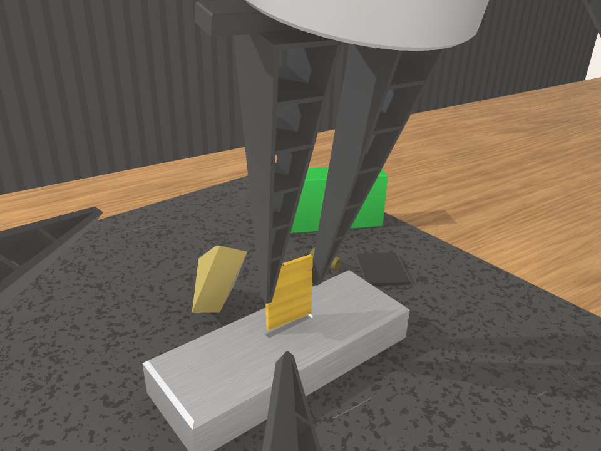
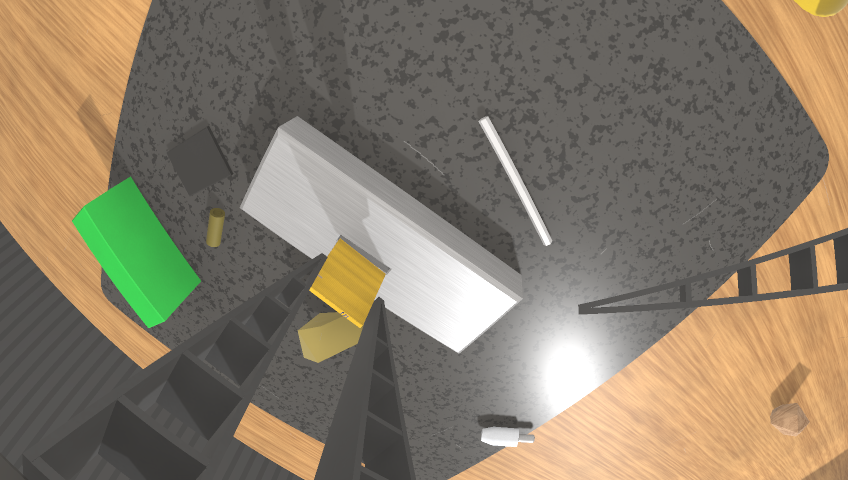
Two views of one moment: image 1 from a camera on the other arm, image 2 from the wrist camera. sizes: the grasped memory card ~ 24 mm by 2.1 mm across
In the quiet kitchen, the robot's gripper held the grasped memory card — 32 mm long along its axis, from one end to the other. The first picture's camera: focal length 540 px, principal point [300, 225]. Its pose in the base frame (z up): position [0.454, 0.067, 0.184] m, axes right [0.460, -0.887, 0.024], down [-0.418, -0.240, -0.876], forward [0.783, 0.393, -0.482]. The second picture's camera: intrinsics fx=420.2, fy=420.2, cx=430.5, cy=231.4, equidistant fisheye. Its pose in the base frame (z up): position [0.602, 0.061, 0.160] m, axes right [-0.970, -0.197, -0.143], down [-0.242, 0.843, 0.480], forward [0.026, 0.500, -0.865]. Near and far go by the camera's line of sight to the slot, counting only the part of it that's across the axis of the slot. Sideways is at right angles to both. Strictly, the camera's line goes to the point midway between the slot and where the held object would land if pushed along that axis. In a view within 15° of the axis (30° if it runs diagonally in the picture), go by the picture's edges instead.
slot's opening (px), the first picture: [289, 324]
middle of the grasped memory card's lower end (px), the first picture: [289, 321]
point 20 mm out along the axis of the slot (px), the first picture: [289, 290]
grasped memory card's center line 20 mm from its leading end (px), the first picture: [289, 285]
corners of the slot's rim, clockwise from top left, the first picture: [265, 333], [307, 313], [311, 316], [269, 337]
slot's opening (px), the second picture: [363, 254]
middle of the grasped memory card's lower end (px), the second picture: [361, 257]
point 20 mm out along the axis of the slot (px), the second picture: [348, 282]
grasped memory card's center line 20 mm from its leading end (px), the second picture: [345, 286]
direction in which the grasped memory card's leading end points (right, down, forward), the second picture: [0.18, -0.50, 0.85]
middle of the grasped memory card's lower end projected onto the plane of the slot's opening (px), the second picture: [363, 254]
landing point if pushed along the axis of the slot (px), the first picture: [289, 324]
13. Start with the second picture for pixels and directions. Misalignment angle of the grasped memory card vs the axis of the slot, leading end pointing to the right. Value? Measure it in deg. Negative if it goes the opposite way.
1
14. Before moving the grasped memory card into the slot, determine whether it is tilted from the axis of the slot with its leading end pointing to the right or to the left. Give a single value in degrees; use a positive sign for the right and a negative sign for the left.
1
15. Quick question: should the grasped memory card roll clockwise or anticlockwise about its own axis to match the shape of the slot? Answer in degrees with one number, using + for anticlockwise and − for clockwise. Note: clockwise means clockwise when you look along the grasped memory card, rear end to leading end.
4
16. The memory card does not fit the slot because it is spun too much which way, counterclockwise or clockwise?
clockwise
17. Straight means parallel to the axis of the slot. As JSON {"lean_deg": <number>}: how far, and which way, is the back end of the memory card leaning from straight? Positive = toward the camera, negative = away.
{"lean_deg": -2}
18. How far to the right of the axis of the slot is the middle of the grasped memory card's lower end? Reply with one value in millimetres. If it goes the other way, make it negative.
0.0
